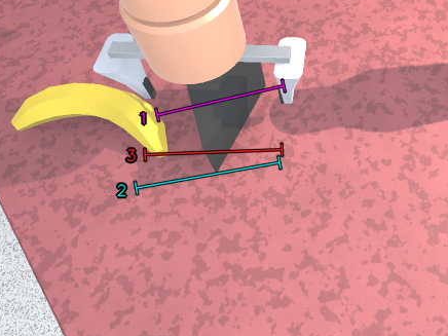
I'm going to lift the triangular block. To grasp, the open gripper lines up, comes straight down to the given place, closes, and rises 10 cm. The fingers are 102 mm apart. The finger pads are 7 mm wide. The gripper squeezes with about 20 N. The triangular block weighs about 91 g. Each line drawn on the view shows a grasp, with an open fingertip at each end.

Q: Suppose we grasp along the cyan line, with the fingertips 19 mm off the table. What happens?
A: The fingers miss it, and close on air.
